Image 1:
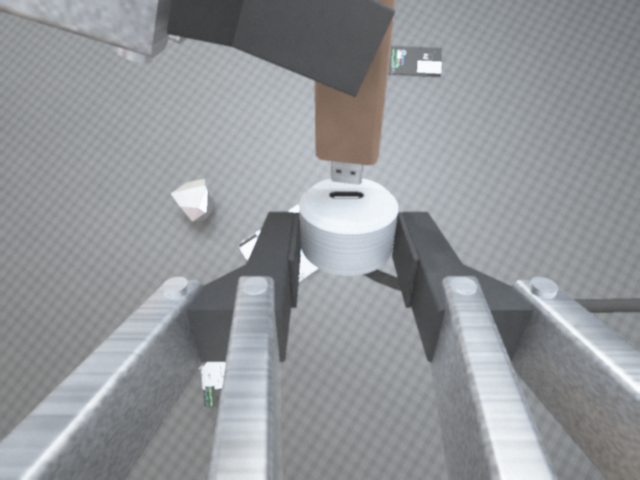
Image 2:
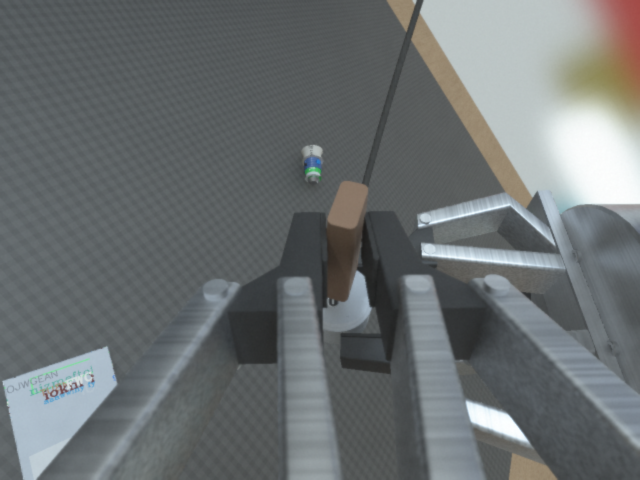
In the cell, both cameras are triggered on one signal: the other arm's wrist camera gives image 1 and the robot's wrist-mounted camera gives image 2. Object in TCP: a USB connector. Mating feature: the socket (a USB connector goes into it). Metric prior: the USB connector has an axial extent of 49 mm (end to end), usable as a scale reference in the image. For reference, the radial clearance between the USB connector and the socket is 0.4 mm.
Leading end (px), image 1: (346, 181)
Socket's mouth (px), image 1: (346, 195)
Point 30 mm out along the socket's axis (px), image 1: (351, 79)
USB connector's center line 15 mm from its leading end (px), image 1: (349, 124)
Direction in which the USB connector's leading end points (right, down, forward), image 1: [0.00, 0.80, 0.60]
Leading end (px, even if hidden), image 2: (341, 289)
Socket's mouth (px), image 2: (333, 294)
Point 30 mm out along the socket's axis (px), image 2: (335, 253)
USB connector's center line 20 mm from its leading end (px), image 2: (343, 261)
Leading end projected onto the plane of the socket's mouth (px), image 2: (340, 296)
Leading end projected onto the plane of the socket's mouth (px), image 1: (345, 200)
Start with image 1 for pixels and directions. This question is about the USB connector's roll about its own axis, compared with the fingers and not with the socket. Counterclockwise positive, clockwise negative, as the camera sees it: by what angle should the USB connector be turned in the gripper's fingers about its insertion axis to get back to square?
19°
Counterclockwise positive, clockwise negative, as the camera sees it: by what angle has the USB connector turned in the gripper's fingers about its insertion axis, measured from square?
-19°
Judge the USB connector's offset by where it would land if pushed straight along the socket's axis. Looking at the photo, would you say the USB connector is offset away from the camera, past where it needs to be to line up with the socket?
No
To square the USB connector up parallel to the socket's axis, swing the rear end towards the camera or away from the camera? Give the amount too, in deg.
0°
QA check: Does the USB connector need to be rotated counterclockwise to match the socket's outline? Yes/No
Yes
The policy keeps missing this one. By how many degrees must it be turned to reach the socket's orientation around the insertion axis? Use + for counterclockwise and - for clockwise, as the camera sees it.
14°
